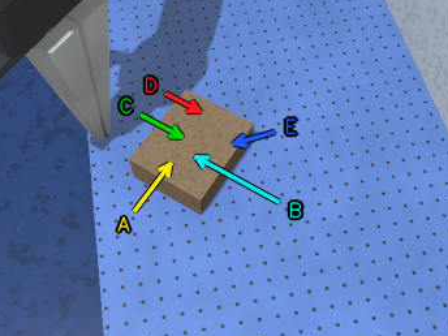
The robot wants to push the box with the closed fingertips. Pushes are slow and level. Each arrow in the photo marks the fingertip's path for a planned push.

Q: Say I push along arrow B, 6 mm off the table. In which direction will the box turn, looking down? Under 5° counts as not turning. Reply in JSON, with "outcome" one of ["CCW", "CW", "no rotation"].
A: {"outcome": "no rotation"}
